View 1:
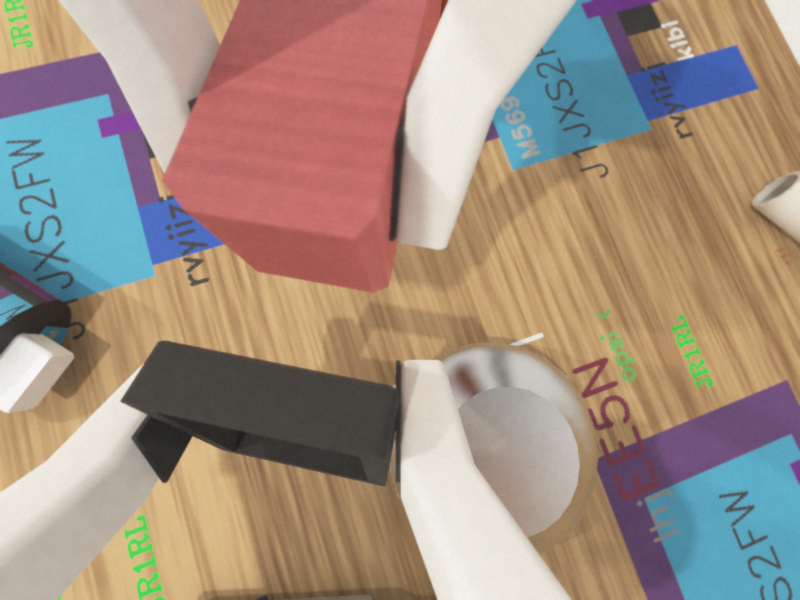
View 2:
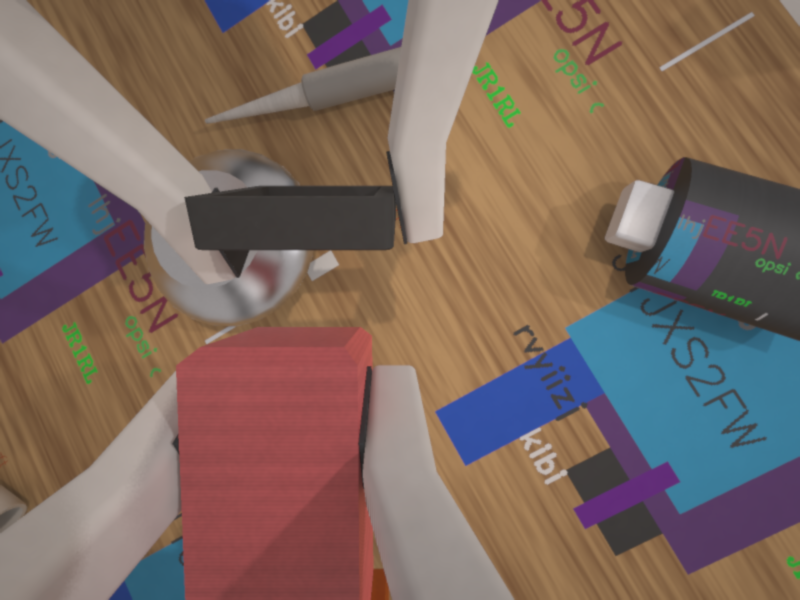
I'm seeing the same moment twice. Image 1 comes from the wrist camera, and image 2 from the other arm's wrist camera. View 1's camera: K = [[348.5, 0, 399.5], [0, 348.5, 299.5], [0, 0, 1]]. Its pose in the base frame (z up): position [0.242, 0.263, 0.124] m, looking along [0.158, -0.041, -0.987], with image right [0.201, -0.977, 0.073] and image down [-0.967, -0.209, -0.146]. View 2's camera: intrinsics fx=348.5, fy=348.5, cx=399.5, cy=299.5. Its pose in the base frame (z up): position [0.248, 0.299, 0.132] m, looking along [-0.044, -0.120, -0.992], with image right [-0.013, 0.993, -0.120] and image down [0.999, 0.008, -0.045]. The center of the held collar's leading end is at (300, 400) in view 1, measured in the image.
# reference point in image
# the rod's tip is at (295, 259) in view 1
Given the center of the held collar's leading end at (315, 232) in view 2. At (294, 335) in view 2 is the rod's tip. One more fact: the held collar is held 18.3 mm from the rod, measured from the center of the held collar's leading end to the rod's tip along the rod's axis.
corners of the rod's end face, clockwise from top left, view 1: (184, 210), (354, 239), (372, 292), (257, 271)
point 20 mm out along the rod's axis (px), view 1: (249, 415)
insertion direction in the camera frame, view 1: [0.19, -0.95, 0.26]
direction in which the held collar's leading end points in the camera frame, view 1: [0.19, -0.82, 0.54]
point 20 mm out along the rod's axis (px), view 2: (291, 206)
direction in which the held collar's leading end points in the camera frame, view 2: [0.00, 0.93, 0.36]
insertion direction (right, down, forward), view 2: [0.00, 1.00, 0.06]
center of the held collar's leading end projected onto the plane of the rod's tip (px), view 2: (316, 321)
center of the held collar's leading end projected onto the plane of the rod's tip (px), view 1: (327, 295)
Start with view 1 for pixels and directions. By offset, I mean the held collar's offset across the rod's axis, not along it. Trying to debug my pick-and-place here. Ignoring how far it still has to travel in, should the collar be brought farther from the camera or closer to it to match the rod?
Closer
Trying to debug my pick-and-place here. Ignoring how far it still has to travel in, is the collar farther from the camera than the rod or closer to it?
Farther
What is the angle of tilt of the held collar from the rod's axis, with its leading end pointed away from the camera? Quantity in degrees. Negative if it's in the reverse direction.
+17
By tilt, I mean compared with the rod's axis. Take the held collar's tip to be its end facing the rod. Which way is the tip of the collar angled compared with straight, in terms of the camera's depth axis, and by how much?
Away from the camera, 17°
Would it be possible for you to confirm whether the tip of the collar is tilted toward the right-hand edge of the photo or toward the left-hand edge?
It is tilted toward the right-hand edge.
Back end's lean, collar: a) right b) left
b
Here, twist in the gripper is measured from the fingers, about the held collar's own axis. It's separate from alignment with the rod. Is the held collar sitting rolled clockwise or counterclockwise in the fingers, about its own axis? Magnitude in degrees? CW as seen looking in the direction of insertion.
clockwise, 2°
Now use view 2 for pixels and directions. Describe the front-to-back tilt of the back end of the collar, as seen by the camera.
Leaning toward the camera
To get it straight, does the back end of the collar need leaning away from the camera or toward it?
Away from the camera
